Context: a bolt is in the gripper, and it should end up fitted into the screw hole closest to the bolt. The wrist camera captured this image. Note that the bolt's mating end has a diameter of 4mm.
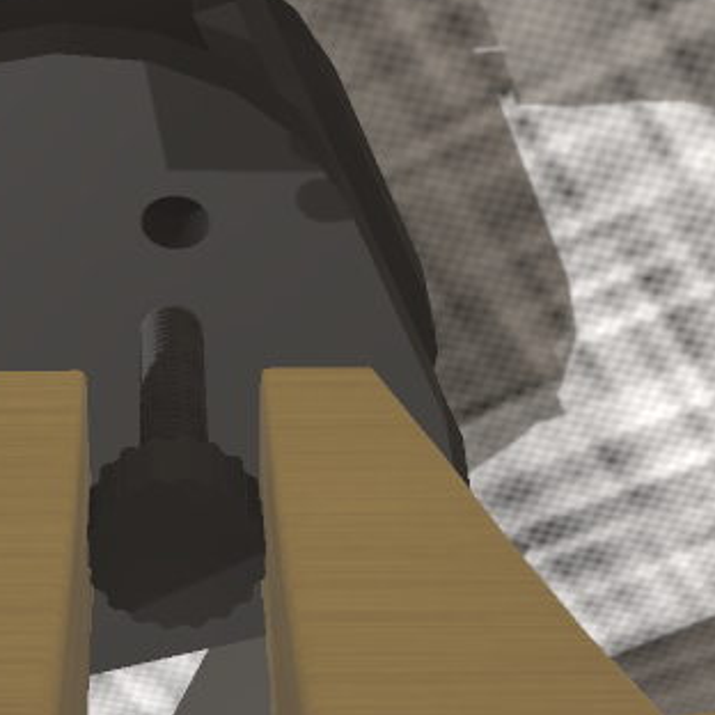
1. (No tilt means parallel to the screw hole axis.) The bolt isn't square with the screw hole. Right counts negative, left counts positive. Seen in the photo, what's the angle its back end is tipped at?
-2°
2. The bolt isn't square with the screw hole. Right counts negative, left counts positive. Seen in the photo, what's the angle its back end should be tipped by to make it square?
2°
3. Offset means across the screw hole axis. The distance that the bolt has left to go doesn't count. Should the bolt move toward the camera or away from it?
away
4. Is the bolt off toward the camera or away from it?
toward
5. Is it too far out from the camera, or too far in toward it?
Too far in toward the camera, 2.9 mm.
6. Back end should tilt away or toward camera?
away
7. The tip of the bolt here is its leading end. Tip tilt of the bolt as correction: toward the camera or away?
As correction, the tip should be tilted 12° toward the camera.
